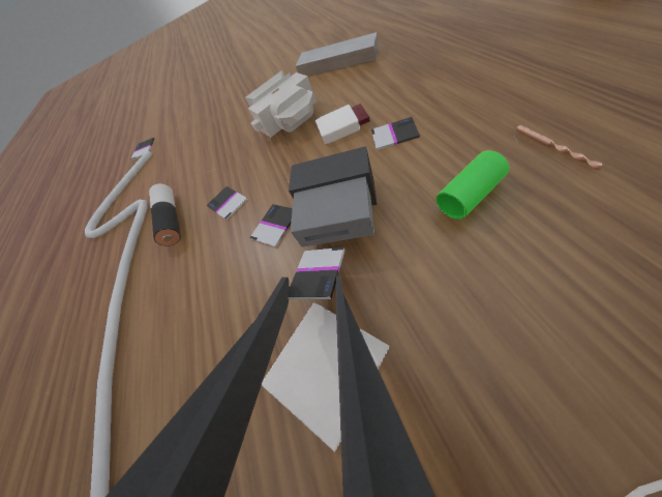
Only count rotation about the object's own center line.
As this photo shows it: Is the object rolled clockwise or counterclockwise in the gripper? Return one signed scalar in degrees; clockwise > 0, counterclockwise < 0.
-20
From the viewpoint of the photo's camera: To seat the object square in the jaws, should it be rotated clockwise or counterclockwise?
Clockwise
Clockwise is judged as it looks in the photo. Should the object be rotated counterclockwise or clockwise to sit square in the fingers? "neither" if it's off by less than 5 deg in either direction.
Clockwise
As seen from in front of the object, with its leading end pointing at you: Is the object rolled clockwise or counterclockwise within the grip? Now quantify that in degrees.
Clockwise, 20 deg
